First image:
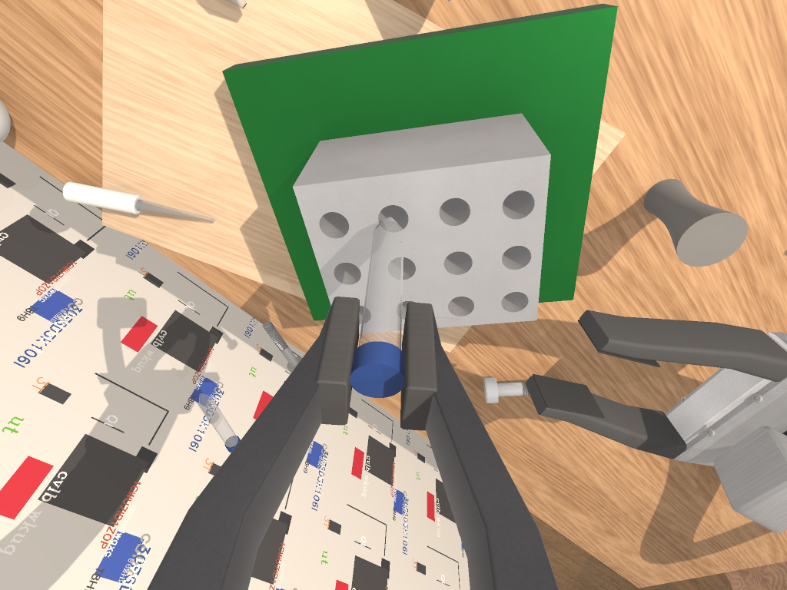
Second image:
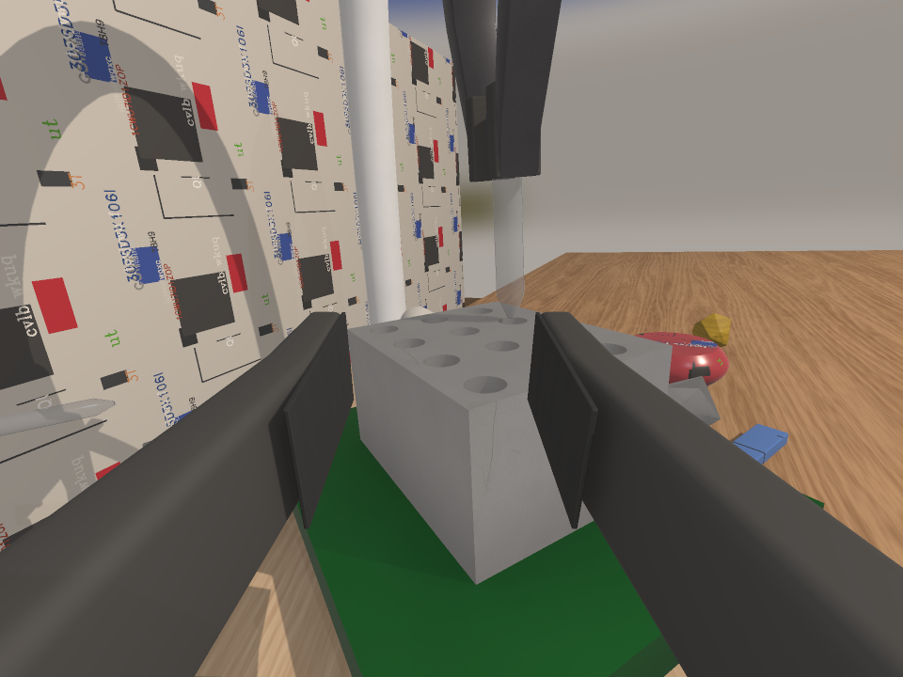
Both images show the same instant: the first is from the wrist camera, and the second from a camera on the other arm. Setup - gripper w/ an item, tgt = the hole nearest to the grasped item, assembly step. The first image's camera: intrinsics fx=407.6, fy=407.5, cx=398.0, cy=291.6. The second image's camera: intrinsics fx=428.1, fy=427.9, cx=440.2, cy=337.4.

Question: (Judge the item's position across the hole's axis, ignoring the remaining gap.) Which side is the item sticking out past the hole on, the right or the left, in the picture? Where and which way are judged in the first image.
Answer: left
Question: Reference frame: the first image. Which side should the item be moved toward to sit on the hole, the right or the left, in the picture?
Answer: right
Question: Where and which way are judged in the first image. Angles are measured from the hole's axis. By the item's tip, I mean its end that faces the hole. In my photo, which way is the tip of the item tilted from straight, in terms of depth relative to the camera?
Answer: Toward the camera
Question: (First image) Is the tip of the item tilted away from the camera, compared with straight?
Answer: No
